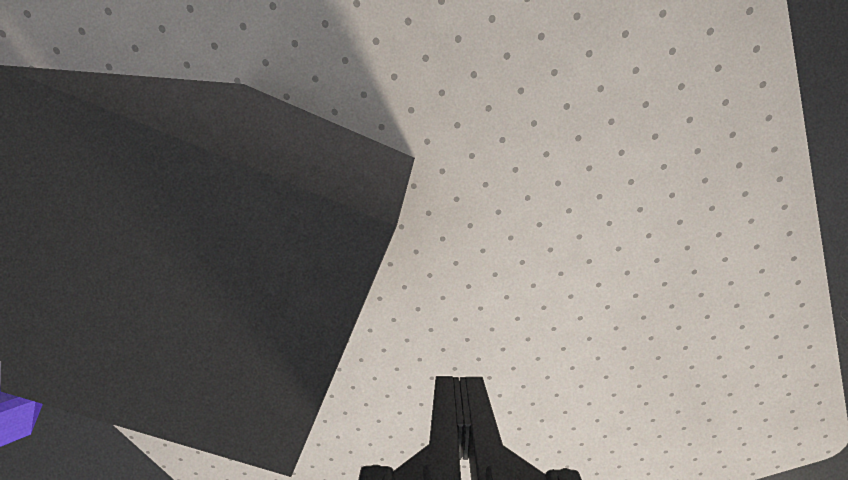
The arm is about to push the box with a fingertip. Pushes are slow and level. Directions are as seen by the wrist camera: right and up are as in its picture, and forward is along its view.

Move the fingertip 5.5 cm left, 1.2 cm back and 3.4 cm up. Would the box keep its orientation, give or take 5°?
Yes
